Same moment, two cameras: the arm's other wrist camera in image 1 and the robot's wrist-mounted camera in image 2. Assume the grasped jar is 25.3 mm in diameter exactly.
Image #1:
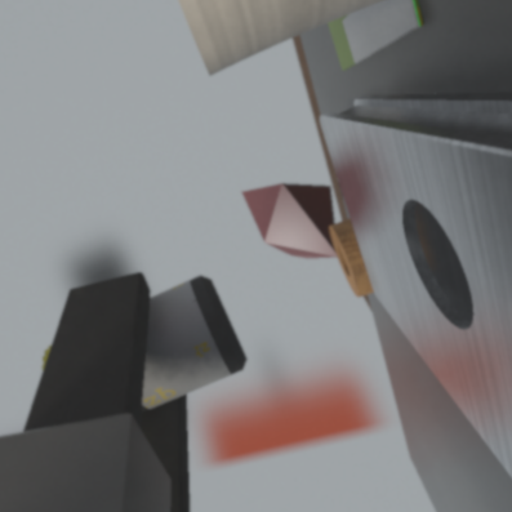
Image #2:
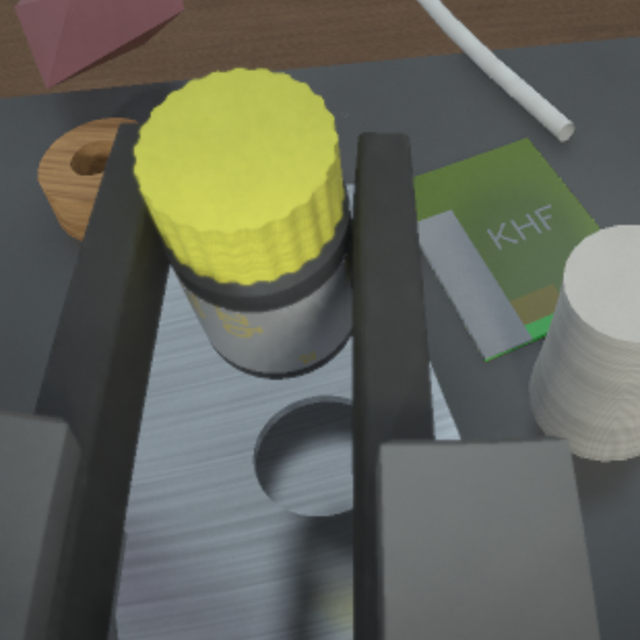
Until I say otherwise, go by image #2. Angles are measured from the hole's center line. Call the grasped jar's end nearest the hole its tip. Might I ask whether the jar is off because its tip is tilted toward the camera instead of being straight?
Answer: No
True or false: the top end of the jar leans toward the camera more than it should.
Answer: True
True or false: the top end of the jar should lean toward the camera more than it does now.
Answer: False
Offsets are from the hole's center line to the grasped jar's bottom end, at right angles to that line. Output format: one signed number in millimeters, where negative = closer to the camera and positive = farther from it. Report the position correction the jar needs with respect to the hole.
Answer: -4.6
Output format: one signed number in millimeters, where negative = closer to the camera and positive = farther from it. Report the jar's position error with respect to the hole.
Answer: 4.6
